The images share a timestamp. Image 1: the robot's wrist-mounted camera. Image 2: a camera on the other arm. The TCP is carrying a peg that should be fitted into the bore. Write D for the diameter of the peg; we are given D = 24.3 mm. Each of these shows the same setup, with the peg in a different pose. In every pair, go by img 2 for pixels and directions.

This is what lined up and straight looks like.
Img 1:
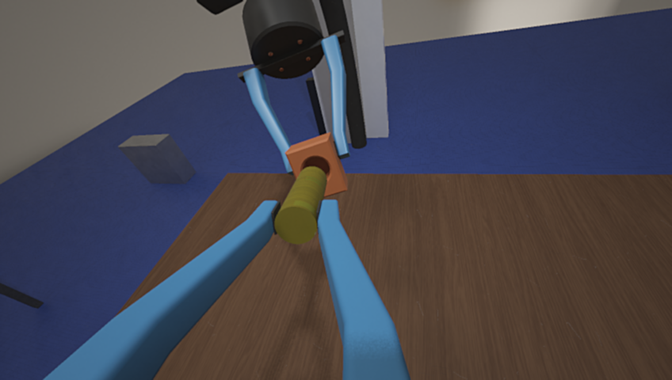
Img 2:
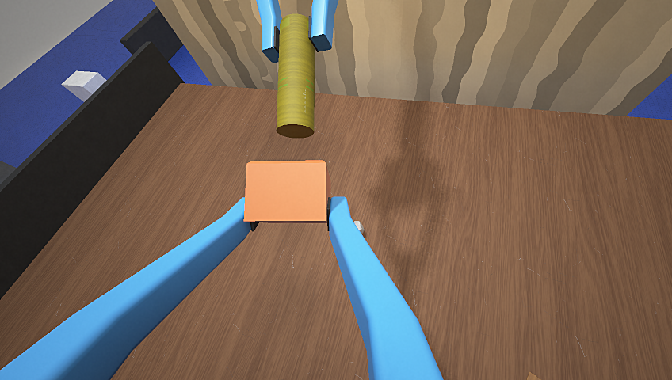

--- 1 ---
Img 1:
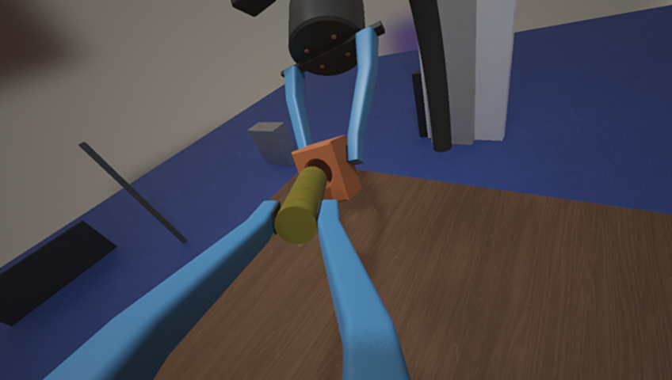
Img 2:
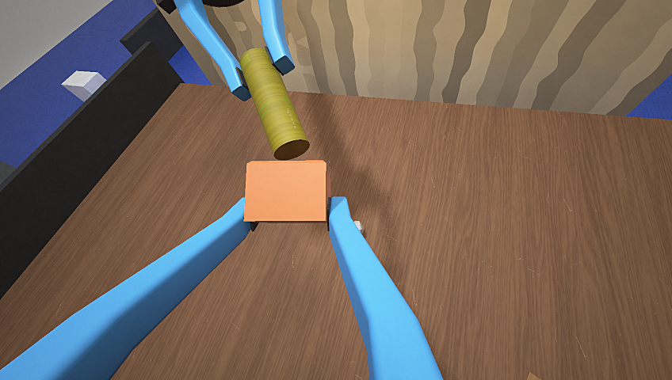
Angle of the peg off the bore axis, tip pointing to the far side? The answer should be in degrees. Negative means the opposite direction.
-11.5
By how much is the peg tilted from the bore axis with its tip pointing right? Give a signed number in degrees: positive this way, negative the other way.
20.7
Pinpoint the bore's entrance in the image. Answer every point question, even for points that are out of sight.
(294, 170)
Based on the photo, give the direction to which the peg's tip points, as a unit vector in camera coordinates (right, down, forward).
[0.38, 0.89, -0.26]
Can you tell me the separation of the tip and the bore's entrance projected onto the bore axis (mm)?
13
